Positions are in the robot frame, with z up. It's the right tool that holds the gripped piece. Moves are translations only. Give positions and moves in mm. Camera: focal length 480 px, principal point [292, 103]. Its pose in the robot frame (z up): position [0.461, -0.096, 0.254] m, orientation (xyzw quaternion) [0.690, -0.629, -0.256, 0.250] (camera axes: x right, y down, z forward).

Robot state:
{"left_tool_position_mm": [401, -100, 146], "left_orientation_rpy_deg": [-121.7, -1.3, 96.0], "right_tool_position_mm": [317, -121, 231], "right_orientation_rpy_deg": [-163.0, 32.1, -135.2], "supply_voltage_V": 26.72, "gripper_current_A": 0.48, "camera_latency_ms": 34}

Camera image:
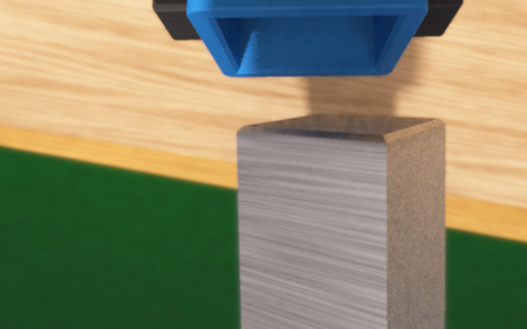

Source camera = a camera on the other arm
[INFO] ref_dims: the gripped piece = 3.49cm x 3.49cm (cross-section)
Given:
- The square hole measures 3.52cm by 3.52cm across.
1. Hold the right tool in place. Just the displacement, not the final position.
[0, 0, 0]
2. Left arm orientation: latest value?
[-121.7, -1.3, 96.0]
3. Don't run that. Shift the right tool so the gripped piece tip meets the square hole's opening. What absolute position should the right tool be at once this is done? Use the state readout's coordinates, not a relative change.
[329, -111, 221]
